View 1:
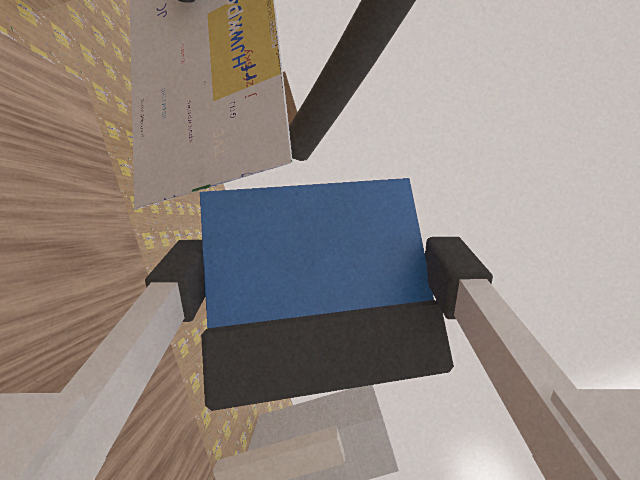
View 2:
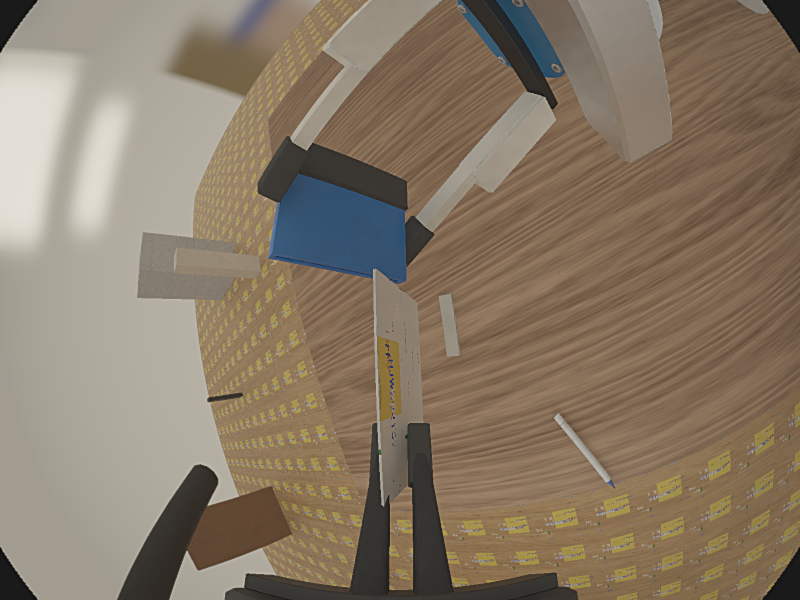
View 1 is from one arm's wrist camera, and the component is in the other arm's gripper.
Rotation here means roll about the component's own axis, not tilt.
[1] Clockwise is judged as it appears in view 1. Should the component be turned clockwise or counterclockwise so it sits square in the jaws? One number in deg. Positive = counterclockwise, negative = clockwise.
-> +19

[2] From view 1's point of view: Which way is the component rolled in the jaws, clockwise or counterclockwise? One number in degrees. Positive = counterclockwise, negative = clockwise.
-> -19

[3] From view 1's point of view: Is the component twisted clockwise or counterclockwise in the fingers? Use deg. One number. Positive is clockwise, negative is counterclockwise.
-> +19

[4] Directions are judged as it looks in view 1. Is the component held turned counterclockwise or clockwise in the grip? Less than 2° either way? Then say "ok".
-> clockwise

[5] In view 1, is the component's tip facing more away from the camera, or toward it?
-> toward
